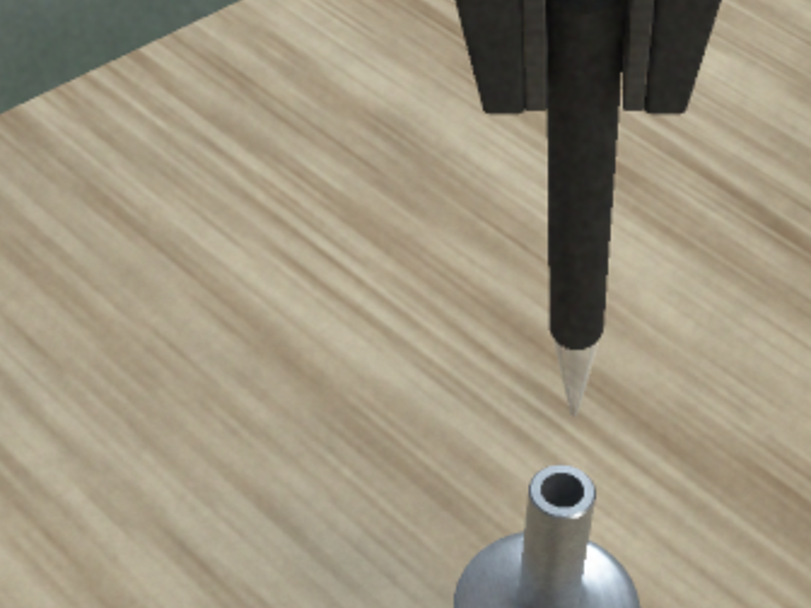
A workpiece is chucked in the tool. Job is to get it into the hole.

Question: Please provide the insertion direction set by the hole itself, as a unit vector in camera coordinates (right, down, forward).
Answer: [-0.08, 0.69, 0.72]
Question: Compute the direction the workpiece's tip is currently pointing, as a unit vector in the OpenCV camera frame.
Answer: [0.00, 0.43, 0.90]
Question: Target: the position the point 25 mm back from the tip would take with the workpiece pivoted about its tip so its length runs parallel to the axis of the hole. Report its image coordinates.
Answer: (589, 296)
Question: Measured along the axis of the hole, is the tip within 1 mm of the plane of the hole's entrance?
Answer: No
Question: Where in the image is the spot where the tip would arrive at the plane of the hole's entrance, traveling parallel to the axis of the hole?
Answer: (563, 494)
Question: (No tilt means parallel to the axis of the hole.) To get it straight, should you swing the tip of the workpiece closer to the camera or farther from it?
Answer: closer
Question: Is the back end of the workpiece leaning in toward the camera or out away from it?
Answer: toward
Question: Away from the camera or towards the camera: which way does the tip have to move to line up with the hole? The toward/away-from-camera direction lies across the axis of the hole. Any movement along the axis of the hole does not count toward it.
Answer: Away
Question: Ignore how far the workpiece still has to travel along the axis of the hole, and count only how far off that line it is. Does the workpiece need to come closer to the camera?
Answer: No.
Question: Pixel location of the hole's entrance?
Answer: (562, 490)
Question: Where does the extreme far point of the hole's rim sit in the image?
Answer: (564, 472)
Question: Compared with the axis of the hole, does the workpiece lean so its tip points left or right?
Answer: Right
